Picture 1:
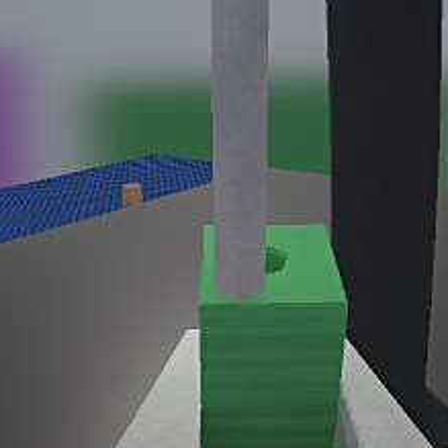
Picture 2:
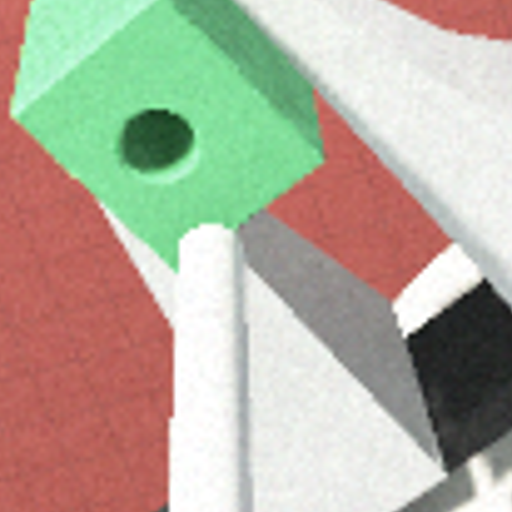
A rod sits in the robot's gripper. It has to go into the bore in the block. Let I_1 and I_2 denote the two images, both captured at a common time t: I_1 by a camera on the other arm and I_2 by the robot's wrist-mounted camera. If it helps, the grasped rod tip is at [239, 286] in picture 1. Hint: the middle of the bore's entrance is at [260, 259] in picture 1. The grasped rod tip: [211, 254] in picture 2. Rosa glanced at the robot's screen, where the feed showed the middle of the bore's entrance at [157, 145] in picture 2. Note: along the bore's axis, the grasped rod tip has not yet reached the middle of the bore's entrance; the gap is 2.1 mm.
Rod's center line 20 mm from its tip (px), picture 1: [240, 117]
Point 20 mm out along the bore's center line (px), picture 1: [262, 110]
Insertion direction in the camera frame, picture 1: [0.00, 0.97, 0.25]
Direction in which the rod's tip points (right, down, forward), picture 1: [0.00, 0.98, 0.22]
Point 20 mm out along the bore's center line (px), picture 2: [156, 266]
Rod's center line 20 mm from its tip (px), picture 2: [211, 381]
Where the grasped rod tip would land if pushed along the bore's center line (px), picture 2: [211, 241]
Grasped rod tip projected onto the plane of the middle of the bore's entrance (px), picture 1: [239, 302]
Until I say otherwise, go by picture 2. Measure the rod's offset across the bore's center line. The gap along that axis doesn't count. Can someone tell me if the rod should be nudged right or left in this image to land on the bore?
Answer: It should be nudged left.
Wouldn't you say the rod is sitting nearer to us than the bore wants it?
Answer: No
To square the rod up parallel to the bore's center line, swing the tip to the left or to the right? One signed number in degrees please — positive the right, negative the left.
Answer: -1
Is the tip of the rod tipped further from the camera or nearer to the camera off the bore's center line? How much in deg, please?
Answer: 1 degree further
